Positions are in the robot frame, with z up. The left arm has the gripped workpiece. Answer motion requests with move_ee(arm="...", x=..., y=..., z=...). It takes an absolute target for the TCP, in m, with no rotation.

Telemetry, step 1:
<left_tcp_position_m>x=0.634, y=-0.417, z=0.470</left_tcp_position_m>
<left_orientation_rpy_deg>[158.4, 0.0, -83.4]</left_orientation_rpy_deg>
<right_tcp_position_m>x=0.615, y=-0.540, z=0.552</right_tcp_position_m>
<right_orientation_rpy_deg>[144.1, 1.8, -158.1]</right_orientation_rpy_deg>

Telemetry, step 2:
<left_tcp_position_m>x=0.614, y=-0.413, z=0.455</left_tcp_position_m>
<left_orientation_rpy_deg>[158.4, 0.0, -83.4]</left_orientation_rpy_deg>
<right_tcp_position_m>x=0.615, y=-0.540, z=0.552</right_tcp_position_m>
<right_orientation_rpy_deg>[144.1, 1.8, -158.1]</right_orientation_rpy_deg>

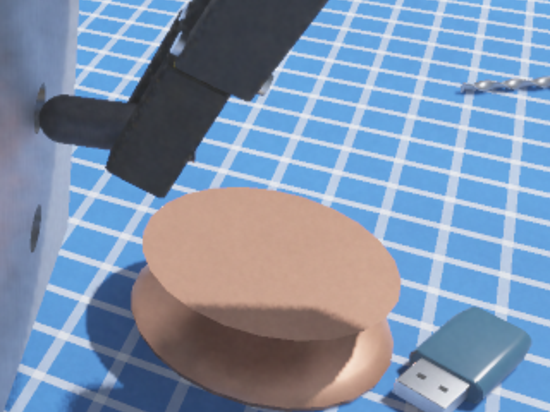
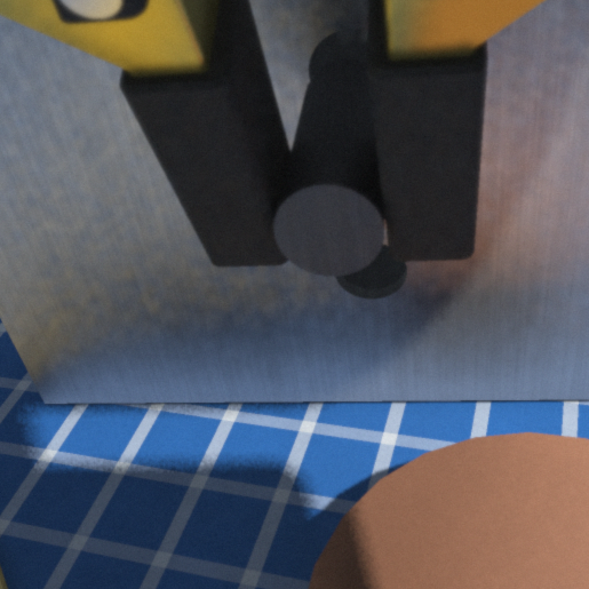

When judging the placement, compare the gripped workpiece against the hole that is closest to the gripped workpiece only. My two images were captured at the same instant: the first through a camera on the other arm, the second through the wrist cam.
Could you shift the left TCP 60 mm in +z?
move_ee(arm="left", x=0.614, y=-0.413, z=0.515)
